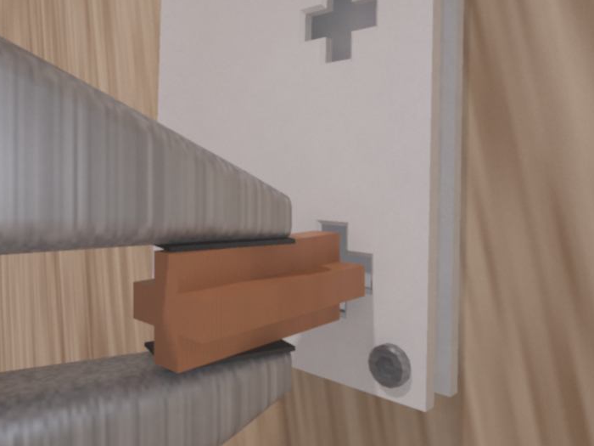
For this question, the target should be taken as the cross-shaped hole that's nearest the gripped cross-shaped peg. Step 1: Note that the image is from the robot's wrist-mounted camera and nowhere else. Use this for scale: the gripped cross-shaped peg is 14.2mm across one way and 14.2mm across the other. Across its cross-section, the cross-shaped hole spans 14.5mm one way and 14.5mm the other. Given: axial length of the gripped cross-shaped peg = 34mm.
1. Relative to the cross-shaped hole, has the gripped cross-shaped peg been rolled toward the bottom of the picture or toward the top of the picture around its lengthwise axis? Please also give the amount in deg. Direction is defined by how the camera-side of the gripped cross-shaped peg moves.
0°

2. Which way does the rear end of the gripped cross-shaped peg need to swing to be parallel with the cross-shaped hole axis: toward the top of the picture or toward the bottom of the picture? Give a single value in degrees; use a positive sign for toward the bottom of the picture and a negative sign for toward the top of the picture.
-2

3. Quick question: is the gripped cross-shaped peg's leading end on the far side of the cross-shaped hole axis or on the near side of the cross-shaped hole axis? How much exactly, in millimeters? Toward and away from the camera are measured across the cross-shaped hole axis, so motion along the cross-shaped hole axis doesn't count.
Near side, 0.4 mm

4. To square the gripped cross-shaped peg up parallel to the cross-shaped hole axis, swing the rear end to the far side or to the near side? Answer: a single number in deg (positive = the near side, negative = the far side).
1
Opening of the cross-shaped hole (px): (330, 267)
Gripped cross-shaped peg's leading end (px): (327, 274)
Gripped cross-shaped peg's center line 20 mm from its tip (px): (243, 292)
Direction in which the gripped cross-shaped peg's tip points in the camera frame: [0.73, 0.00, 0.68]
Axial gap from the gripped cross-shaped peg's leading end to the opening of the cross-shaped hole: 1.9 mm
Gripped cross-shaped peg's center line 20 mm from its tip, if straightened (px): (245, 287)
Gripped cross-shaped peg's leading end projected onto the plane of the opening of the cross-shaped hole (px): (333, 273)
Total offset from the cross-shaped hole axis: 1.0 mm
